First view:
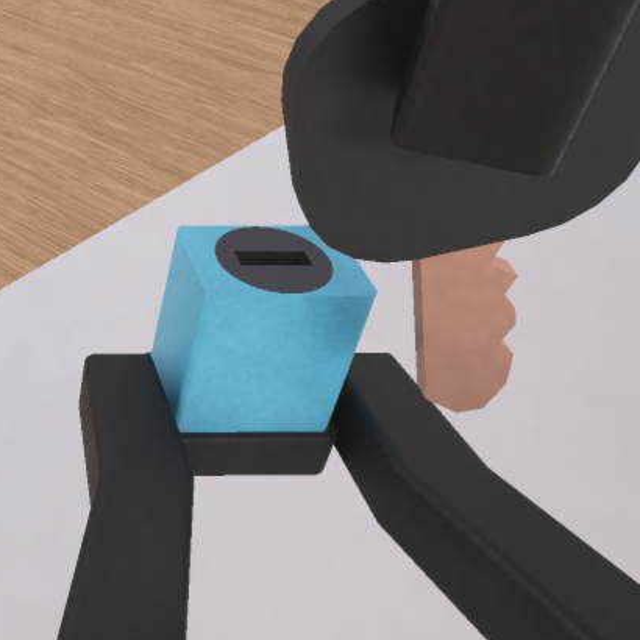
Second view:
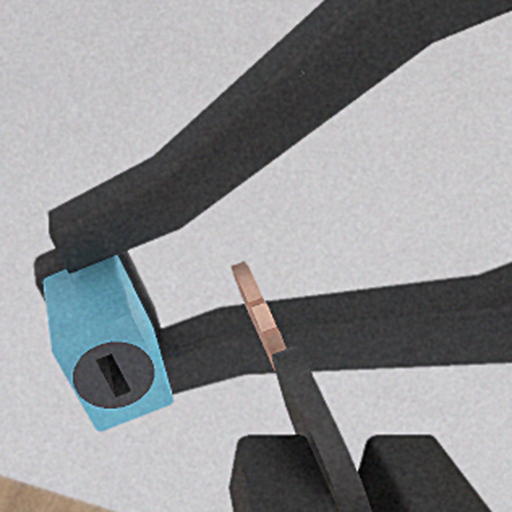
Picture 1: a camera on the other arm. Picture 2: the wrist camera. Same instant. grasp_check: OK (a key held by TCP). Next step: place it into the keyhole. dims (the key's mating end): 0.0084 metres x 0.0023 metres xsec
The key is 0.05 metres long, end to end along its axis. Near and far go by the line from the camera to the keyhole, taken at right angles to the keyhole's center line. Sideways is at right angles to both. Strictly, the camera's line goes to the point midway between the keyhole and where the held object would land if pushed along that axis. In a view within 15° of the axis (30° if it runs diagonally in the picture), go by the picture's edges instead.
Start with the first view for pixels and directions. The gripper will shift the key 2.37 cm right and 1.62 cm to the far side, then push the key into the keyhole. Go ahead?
No. That move goes the wrong way. Swing the key's rear end 16.1 deg right and 11.3 deg to the far side, pivoting on its tip. Roll it 3.4 deg counterclockwise, as seen from its rear end. Shift the key 2.37 cm left and 1.62 cm to the far side. Then push it straight in.

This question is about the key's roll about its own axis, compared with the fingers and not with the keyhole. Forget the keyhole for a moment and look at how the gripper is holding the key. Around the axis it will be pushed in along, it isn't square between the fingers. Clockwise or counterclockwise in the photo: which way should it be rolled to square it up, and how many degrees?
clockwise, 22.2 degrees
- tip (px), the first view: (465, 402)
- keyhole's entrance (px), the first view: (272, 258)
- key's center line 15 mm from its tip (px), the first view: (464, 297)
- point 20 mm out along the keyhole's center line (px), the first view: (312, 119)
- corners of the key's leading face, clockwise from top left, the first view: (447, 396), (473, 391), (483, 408), (456, 412)
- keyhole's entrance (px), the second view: (113, 375)
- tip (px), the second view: (238, 268)
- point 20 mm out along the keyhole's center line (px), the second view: (128, 448)
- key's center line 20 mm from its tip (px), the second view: (282, 363)
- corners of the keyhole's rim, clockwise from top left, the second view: (95, 360), (111, 353), (131, 391), (115, 397)
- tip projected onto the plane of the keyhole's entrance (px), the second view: (237, 265)
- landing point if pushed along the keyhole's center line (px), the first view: (462, 408)

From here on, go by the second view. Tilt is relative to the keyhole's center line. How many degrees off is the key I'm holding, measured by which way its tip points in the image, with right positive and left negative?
-2.5°

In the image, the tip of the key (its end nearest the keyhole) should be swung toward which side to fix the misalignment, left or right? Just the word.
right
